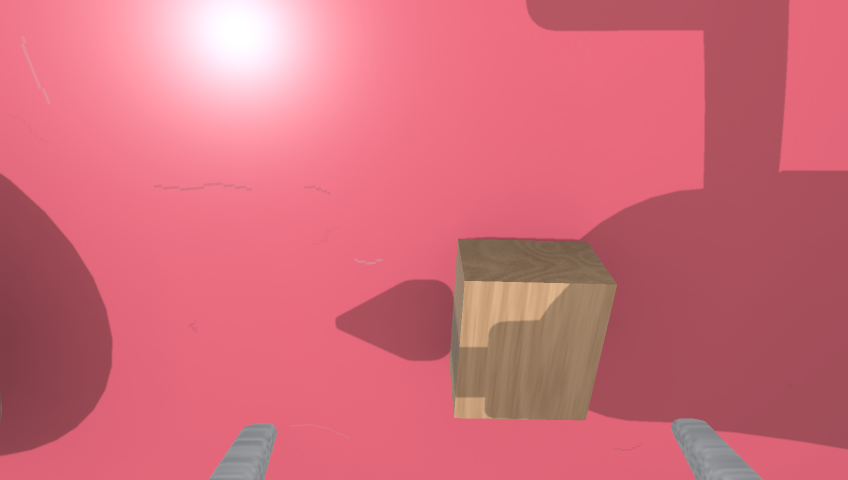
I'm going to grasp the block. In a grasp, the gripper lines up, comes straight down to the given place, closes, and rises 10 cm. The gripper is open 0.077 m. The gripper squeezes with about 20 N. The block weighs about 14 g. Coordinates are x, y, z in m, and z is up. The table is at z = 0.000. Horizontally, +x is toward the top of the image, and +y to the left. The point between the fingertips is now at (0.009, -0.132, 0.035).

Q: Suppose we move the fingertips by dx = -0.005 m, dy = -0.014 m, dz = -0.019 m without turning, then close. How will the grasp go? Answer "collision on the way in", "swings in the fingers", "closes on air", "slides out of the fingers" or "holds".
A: holds
